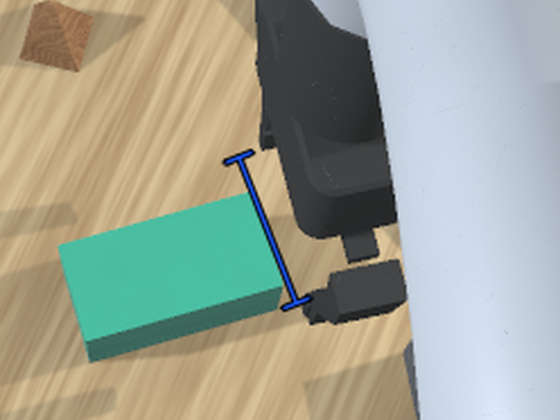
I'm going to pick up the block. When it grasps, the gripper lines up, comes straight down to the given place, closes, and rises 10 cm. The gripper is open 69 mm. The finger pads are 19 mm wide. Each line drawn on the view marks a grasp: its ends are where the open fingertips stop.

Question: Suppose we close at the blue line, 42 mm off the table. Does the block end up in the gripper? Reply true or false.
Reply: false
